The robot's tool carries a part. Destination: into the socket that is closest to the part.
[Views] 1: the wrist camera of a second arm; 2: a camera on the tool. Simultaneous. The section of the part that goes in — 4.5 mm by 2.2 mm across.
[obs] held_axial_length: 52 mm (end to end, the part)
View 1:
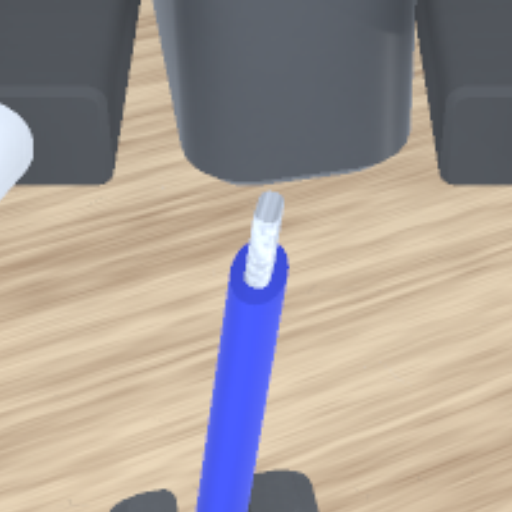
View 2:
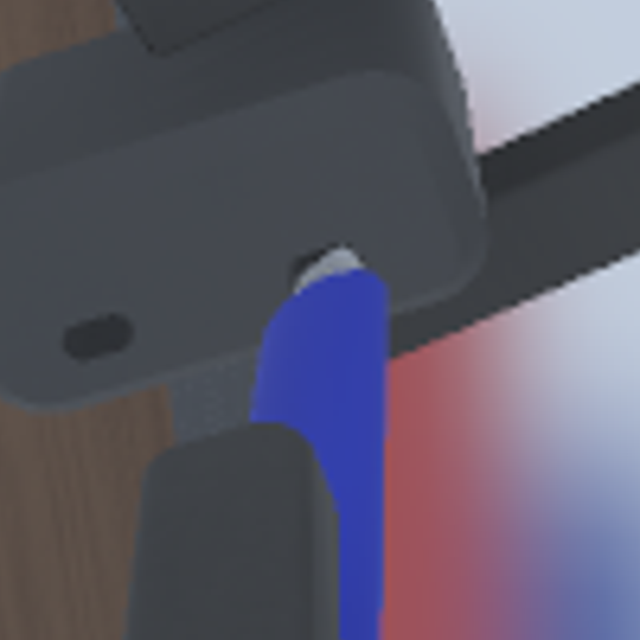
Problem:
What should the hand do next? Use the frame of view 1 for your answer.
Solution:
Swing the part's back end 8.2° right, pivoting on its tip. Roll it 21.3° clockwise, as seen from its back end. Shift the part 4.0 mm right and 2.6 mm away from the camera. Then slide it straight in.
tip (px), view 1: [269, 206]
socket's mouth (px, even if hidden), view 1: [315, 107]
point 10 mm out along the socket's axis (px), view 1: [315, 201]
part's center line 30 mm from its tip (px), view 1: [230, 453]
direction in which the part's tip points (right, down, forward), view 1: [0.13, -0.88, -0.45]
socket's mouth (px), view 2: [324, 269]
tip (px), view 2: [328, 274]
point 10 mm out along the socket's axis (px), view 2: [325, 356]
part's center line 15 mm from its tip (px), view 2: [318, 388]
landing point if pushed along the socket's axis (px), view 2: [327, 205]
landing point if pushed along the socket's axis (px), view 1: [267, 126]
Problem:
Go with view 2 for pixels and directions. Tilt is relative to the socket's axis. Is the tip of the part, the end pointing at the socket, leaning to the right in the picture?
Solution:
Yes
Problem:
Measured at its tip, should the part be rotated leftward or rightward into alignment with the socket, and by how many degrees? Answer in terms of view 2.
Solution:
Leftward, 2.5°
